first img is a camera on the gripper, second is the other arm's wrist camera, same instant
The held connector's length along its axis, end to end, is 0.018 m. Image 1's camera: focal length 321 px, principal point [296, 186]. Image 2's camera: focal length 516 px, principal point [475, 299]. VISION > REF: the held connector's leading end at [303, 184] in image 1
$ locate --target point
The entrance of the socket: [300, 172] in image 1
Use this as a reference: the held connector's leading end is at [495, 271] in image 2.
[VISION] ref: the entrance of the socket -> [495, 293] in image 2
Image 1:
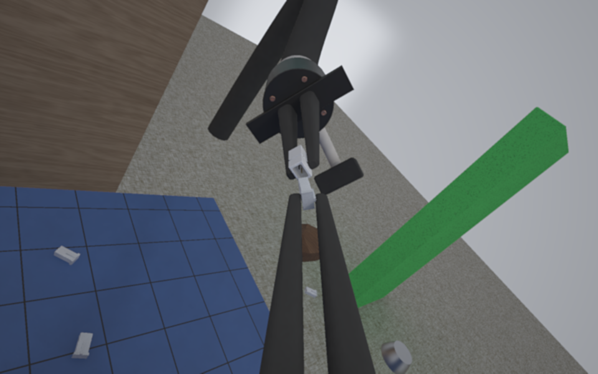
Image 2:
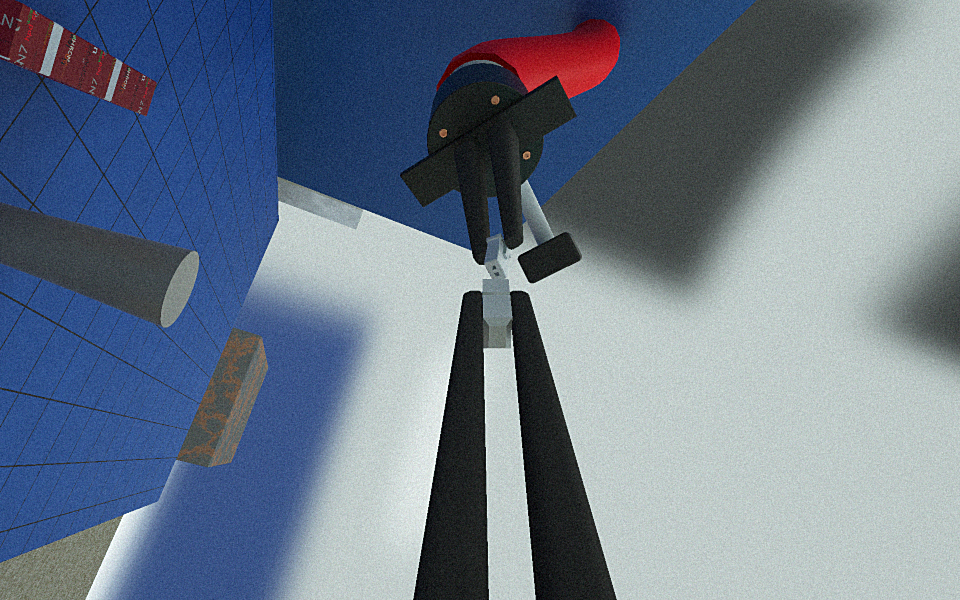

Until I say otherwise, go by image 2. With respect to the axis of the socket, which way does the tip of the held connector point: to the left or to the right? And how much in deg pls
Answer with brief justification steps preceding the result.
Tip at [495, 271]
10 mm back along its center line: [497, 257]
If it were straight, that would be at [494, 257]
The difference has a component of 3.0 px to the right
At about 2.64 px/mm, that's 3.0 / 2.64 = 1.1 mm
Its rear end leans asin(1.1 / 10) = 6° that way, so its tip points to the left
=> Left, 6 degrees
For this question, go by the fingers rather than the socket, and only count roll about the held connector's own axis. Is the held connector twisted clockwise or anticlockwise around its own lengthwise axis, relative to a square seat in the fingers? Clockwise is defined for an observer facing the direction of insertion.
Anticlockwise
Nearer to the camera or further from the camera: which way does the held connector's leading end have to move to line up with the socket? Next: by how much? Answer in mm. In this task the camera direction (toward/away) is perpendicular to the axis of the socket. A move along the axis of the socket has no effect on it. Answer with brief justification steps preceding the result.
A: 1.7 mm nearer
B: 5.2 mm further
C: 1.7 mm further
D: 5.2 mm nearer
Tip at [495, 271], socket at [495, 293]
Gap along the axis ≈ 11.7 mm
Pushed straight in, it lands at [496, 289]
Its miss has a component of 4.0 px nearer to the camera
Scale that way ≈ 2.39 px/mm
Offset = 4.0 / 2.39 = 1.7 mm
=> C
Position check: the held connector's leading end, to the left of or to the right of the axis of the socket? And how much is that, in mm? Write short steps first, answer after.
Tip at [495, 271], socket at [495, 293]
Gap along the axis ≈ 11.7 mm
Pushed straight in, it lands at [496, 289]
Its miss has a component of 1.7 px to the right
Scale that way ≈ 2.89 px/mm
Offset = 1.7 / 2.89 = 0.6 mm
=> Right, 0.6 mm
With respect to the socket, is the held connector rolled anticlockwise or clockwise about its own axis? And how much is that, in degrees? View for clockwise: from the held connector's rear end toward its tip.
Clockwise, 25 degrees
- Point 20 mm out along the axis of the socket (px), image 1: [301, 190]
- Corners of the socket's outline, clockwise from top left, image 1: [292, 168], [300, 163], [309, 175], [300, 180]
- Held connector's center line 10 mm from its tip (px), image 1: [305, 193]
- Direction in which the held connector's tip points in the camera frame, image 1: [-0.11, -0.48, 0.87]
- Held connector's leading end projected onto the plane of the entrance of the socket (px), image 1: [302, 174]
